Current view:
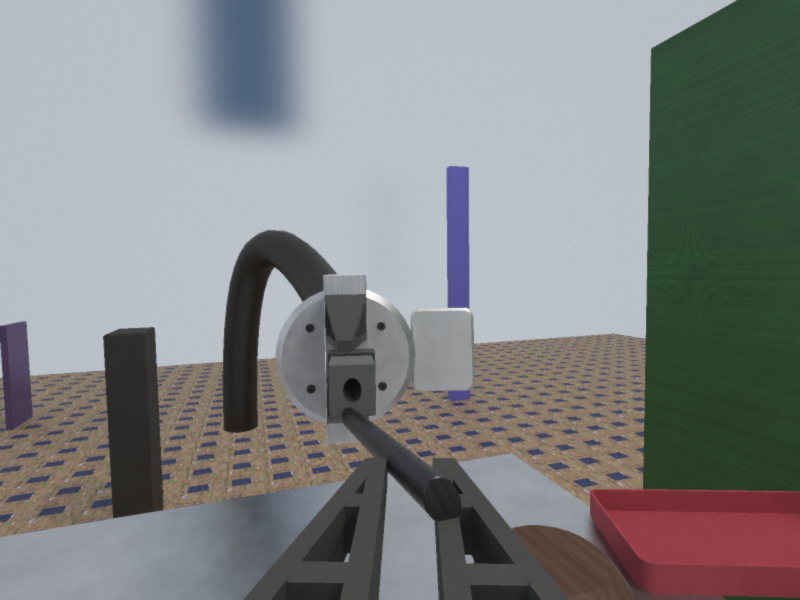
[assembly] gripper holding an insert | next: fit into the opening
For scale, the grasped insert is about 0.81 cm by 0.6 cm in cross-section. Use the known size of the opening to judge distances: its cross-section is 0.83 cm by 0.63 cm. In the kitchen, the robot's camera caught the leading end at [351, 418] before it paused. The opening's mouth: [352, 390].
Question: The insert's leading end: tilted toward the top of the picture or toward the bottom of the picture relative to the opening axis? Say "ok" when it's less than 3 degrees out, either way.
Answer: down
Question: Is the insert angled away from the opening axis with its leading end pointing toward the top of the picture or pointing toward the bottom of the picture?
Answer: down
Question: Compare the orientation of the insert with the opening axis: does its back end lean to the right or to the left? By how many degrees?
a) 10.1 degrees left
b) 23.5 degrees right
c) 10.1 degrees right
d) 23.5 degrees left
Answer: c
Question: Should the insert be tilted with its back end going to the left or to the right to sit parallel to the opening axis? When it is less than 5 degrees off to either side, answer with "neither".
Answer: left
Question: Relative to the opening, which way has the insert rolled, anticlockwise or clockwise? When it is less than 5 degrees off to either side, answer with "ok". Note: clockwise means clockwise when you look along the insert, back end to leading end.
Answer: anticlockwise
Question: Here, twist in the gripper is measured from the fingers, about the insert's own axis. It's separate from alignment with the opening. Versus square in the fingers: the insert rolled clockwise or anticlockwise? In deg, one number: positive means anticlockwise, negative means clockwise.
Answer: 28.0
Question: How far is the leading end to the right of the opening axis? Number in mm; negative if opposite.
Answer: -0.4
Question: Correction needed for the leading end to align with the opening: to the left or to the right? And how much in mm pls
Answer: right, 0.4 mm
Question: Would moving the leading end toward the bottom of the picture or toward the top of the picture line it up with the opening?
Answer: up
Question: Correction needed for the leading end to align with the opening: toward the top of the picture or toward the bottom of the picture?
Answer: up
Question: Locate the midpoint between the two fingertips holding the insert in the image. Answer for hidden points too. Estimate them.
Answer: [409, 470]
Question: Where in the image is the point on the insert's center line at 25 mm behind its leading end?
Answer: [367, 433]
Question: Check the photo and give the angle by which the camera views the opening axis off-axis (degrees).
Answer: 10.4 degrees
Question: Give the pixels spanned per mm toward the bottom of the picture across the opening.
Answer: 3.0
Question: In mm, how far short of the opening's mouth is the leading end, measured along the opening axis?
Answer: Unclear when looking along the axis: roughly 0 to 11 mm. A look from the side would settle it.
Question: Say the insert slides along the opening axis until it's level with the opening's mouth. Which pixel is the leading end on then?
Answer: [351, 418]
